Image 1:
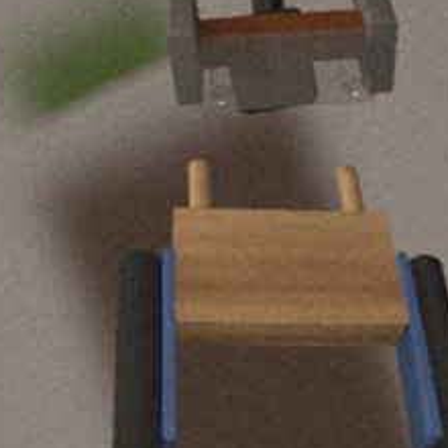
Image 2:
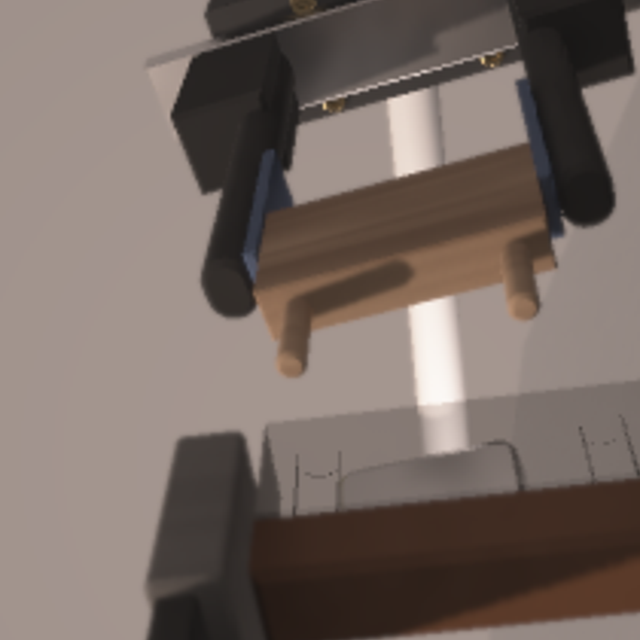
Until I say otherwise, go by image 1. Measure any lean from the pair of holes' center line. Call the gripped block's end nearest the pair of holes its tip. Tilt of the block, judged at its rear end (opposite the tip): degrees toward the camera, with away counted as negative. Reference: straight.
-2°
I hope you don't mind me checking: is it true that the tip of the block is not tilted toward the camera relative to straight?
No
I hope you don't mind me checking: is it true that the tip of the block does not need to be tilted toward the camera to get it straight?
Yes
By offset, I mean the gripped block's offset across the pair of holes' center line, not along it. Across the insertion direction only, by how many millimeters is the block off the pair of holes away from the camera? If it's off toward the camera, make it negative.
-2 mm
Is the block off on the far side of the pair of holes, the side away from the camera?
No
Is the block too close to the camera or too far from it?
Too close
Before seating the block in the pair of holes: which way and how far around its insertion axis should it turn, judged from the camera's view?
counterclockwise 9°
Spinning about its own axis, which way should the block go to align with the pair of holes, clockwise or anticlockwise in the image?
It should go anticlockwise.
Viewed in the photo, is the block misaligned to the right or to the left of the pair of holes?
Left
